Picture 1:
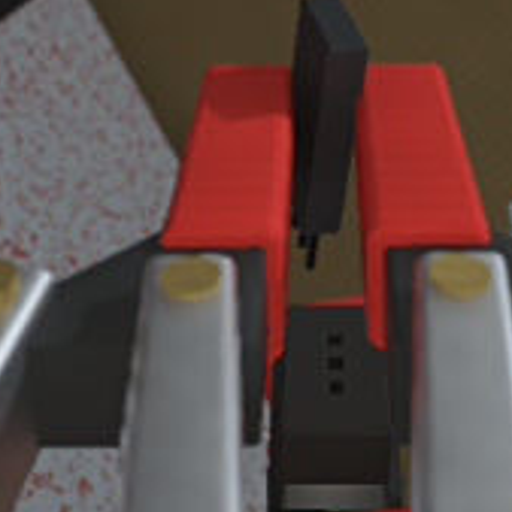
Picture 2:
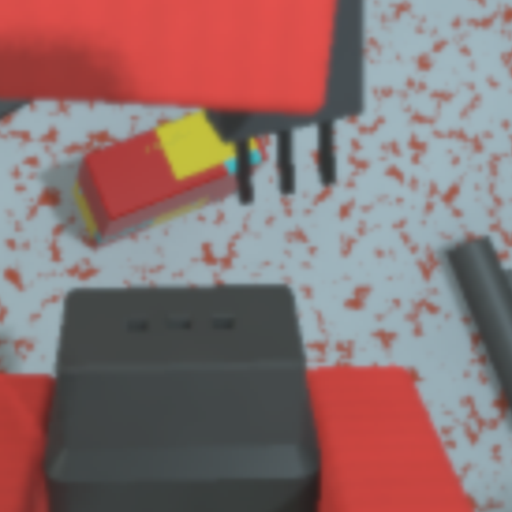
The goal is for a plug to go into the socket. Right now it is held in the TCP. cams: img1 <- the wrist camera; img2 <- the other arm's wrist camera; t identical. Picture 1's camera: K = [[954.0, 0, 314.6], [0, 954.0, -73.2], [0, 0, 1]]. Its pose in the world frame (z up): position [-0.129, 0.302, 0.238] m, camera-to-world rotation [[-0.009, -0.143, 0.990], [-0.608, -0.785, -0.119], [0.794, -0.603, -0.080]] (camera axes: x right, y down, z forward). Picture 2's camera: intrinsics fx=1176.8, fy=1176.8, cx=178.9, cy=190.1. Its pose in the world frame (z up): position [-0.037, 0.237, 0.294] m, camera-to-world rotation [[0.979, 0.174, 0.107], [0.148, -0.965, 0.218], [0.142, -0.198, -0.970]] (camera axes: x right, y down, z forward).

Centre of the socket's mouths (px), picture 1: (334, 362)
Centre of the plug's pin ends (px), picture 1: (301, 245)
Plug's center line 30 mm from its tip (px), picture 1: (331, 36)
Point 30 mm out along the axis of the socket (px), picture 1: (339, 145)
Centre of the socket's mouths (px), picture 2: (179, 322)
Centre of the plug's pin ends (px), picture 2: (286, 191)
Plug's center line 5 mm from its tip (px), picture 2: (284, 137)
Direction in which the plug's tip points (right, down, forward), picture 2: [0.08, 0.84, 0.53]
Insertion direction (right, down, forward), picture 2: [0.02, 0.90, 0.44]
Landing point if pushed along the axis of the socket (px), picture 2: (284, 294)
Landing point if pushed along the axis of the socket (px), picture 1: (301, 306)

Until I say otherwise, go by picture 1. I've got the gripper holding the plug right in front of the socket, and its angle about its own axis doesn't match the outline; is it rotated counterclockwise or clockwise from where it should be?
It's rotated 16° counterclockwise from where it should be.

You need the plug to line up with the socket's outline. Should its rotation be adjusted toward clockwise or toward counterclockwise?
It should be adjusted toward clockwise.

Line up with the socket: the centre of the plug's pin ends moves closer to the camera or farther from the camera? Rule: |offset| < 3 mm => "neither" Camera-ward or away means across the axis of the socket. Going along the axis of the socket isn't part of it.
Closer

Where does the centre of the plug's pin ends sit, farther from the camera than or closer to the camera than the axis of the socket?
Farther

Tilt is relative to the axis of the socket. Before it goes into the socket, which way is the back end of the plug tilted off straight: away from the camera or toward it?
The back end is tilted 4° toward the camera.

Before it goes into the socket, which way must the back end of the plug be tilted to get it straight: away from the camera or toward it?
The back end must be tilted 4° away from the camera.

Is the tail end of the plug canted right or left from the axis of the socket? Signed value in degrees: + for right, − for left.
6

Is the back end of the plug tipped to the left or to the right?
right

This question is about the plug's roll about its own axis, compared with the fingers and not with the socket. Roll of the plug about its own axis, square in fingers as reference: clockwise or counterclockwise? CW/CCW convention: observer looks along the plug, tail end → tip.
Counterclockwise

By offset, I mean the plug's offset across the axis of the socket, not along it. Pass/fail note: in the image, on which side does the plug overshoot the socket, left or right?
Left

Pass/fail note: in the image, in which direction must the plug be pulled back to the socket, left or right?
Right
